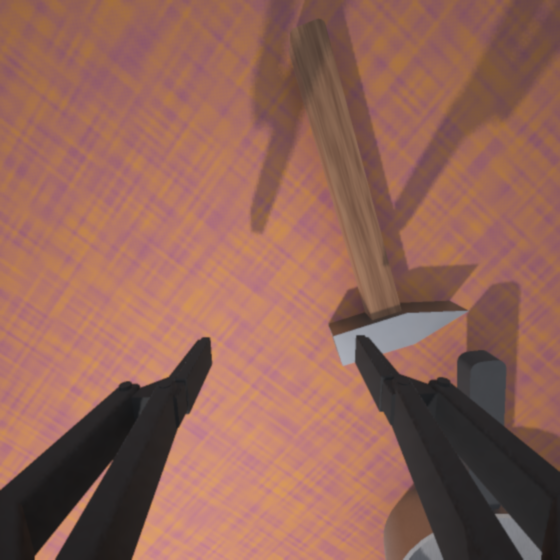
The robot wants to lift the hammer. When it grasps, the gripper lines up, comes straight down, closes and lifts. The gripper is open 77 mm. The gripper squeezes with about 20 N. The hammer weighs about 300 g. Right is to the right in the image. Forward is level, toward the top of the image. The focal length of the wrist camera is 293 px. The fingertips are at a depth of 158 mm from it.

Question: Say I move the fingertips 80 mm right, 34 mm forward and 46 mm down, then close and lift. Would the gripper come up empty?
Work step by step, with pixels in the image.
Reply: Open fingertips: (345, 271) and (461, 270)
Their height above the table: 8 mm
Way in: clear.
The fingers overlap it by 8 mm from their tips.
Width at the pads: 20 mm
Once gripped, the pads press on it head-on.
Weight: about 300 g
Center of mass: (379, 313), 29 mm horizontally from the middle of where it's gripped
The pads can hold that.
Answer: No

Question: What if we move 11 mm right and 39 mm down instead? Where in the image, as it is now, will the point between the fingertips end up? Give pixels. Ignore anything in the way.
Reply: (299, 323)
